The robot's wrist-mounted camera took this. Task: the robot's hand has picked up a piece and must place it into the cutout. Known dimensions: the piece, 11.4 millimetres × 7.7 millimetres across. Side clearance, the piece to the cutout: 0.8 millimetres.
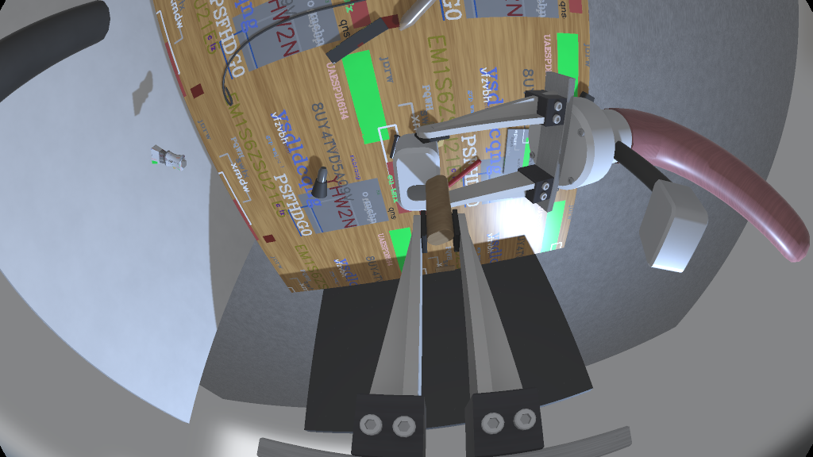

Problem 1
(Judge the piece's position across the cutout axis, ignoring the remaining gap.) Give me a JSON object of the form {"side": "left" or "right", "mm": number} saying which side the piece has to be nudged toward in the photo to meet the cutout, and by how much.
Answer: {"side": "left", "mm": 8.8}
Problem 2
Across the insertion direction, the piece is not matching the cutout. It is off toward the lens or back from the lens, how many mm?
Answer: Toward the lens, 6.3 mm.
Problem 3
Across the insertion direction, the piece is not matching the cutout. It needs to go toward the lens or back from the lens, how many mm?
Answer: Back from the lens, 6.3 mm.
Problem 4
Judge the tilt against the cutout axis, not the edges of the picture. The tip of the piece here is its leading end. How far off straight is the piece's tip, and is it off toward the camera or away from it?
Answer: 6°, toward the camera
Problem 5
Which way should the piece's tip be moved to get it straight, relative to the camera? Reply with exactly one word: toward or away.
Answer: away
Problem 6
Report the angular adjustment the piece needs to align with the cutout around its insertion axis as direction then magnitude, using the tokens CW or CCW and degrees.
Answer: CW 28
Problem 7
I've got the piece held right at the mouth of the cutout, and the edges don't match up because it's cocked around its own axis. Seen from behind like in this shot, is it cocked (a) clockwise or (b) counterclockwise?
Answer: b
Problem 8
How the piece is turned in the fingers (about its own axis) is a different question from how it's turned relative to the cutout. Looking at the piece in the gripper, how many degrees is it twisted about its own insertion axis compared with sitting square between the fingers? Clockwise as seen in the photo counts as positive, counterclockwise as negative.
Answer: -28°
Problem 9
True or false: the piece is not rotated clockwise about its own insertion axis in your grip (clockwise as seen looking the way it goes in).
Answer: True
